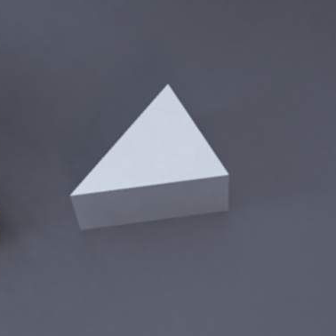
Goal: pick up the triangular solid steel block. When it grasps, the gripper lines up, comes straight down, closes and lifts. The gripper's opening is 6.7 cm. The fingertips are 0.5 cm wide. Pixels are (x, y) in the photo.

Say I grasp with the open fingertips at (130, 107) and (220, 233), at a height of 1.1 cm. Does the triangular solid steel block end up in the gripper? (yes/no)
yes
